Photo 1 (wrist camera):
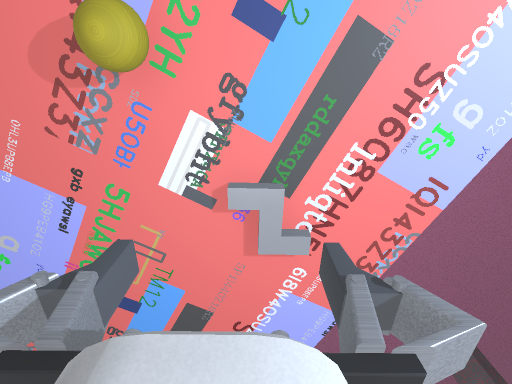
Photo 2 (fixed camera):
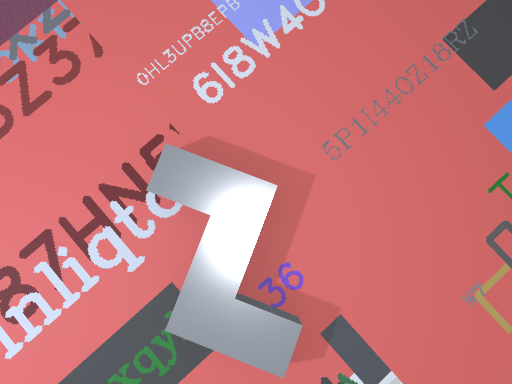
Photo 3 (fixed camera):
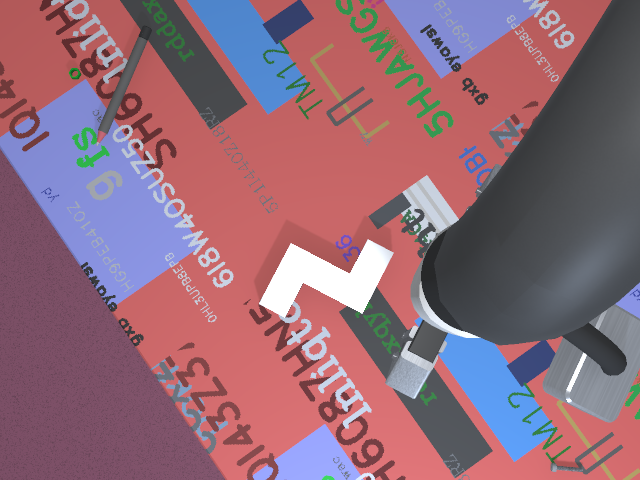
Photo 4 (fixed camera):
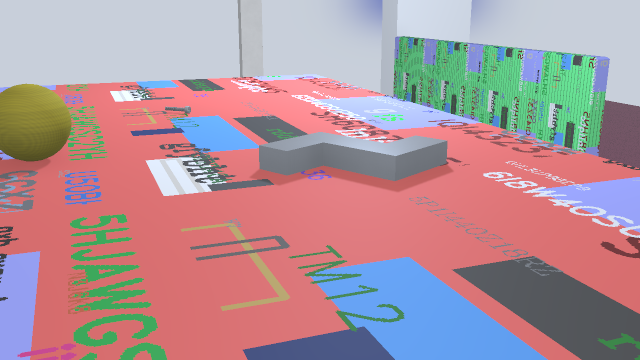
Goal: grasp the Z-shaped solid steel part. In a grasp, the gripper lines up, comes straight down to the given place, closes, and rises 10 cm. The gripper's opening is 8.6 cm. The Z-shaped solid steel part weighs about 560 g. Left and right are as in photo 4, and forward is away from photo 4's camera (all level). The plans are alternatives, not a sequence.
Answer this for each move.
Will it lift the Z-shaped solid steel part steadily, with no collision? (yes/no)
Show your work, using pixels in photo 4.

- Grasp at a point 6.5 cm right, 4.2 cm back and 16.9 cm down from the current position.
Open fingertips: (290, 169) and (373, 146)
Their height above the table: 1.0 cm
Way in: clear.
The fingers overlap it by 0.7 cm from their tips.
Width at the pads: 2.6 cm
Once gripped, the pads press on it head-on.
Weight: about 560 g
Center of mass: (354, 154), 0.1 cm horizontally from the middle of where it's gripped
The pads can hold that.
Answer: yes

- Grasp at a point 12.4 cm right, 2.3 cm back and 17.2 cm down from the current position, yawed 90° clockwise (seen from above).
Open fingertips: (368, 146) and (472, 165)
Their height above the table: 0.7 cm
Way in: clear.
The fingers overlap it by 1.0 cm from their tips.
Width at the pads: 2.6 cm
Once gripped, the pads press on it head-on.
Weight: about 560 g
Center of mass: (354, 154), 4.4 cm horizontally from the middle of where it's gripped
The pads can hold that.
Answer: yes

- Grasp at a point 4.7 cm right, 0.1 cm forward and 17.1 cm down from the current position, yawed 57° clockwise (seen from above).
Open fingertips: (252, 143) and (367, 147)
Their height above the table: 0.9 cm
Way in: clear.
The fingers overlap it by 0.8 cm from their tips.
They meet a corner or a slope.
That's too steep for friction to hold.
Answer: no

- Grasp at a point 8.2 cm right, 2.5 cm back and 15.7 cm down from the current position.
Open fingertips: (317, 144) and (394, 126)
Their height above the table: 2.2 cm
Way in: clear.
Between the pads: nothing. They close 0.5 cm short of it.
Answer: no

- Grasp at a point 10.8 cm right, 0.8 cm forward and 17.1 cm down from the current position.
Open fingertips: (355, 154) and (421, 135)
Their height above the table: 0.8 cm
Way in: a finger hits the Z-shaped solid steel part at (365, 144).
Answer: no

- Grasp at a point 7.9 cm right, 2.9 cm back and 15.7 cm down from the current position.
Open fingertips: (312, 145) and (390, 126)
Their height above the table: 2.2 cm
Way in: clear.
Between the pads: nothing. They close 0.5 cm short of it.
Answer: no

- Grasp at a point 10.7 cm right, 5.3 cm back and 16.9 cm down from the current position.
Open fingertips: (358, 173) and (434, 149)
Their height above the table: 1.0 cm
Way in: a finger hits the Z-shaped solid steel part at (423, 139).
Answer: no

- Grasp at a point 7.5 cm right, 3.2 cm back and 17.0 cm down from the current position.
Open fingertips: (305, 166) and (384, 144)
Their height above the table: 1.0 cm
Way in: clear.
The fingers overlap it by 0.7 cm from their tips.
Width at the pads: 2.6 cm
Once gripped, the pads press on it head-on.
Weight: about 560 g
Center of mass: (354, 154), 0.1 cm horizontally from the middle of where it's gripped
The pads can hold that.
Answer: yes
